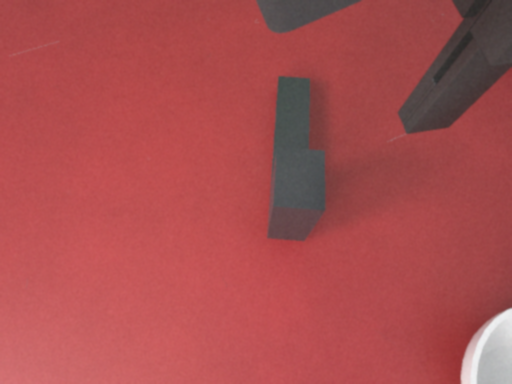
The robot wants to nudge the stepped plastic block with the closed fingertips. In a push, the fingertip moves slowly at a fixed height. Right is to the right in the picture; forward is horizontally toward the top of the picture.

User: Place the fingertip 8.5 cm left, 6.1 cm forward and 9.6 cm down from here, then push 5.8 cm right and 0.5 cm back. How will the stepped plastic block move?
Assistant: It slides, and turns clockwise by about 35° (seen from above).
